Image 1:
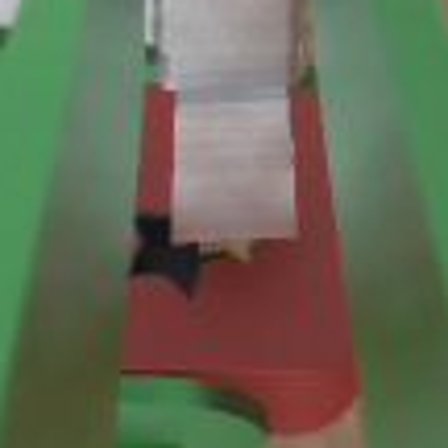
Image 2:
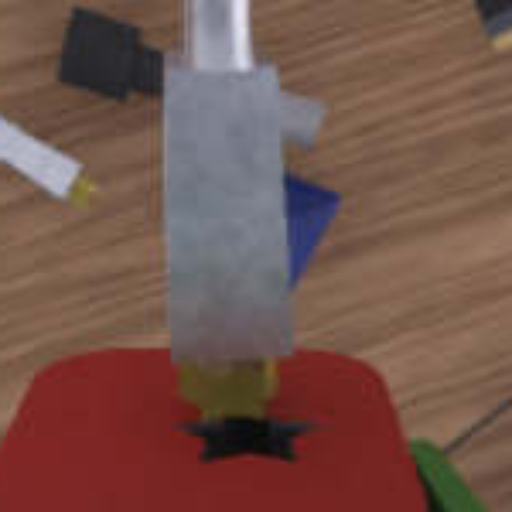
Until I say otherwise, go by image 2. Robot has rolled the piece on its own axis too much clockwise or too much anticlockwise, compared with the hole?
anticlockwise
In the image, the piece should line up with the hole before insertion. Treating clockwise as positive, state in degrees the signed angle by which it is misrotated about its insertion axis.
-4°
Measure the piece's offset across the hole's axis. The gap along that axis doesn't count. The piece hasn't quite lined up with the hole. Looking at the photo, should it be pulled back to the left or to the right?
It should be pulled back to the right.
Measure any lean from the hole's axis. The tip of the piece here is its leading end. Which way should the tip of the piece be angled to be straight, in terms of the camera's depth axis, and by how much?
Toward the camera, 2°
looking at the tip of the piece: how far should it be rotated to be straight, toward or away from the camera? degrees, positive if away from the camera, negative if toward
-2°
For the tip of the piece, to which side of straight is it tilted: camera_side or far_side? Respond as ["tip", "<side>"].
["tip", "far_side"]
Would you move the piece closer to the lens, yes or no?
Yes
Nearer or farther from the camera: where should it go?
nearer
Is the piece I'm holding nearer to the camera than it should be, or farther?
It's farther than it should be.
